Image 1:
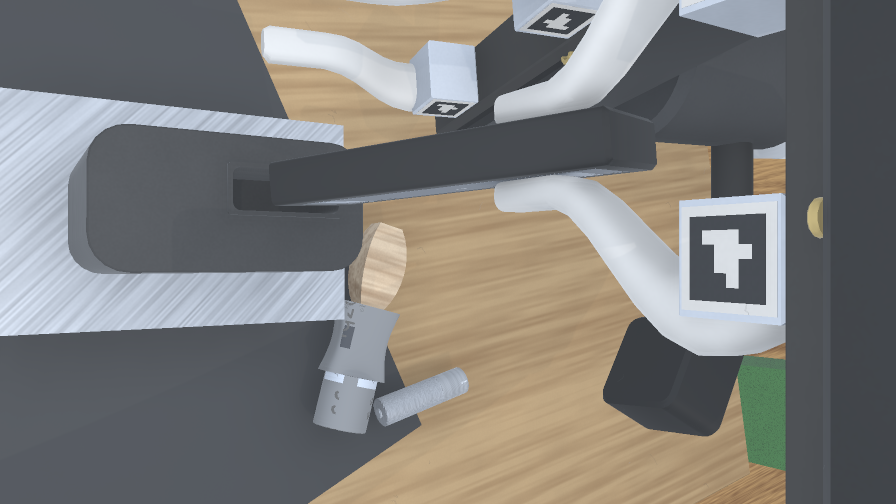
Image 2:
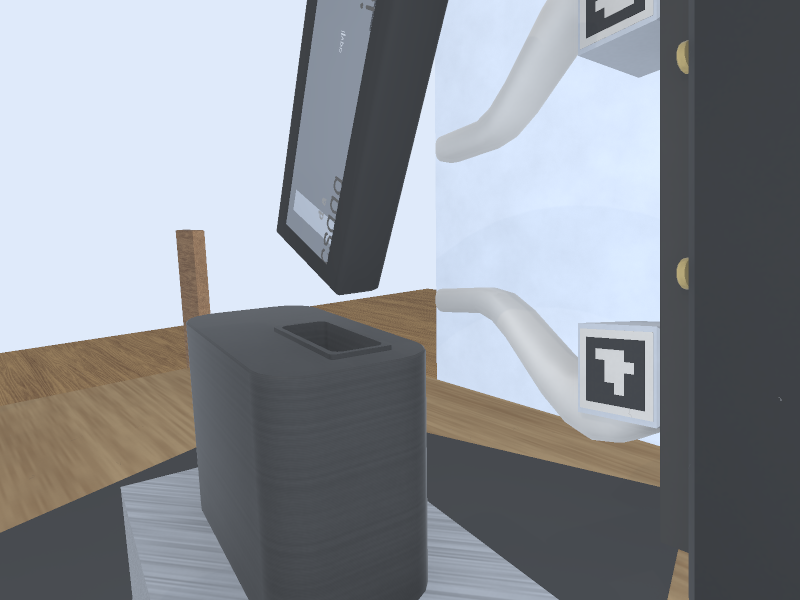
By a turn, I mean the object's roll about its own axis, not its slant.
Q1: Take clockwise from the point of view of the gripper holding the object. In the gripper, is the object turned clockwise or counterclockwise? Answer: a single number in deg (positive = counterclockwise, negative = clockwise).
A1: 3.8
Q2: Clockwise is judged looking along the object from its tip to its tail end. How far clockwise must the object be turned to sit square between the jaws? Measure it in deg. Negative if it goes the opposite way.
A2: -3.8
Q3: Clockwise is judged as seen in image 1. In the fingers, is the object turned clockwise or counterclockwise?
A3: counterclockwise
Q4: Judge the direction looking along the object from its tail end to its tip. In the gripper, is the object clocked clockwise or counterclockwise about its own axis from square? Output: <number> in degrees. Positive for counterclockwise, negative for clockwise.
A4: 3.8
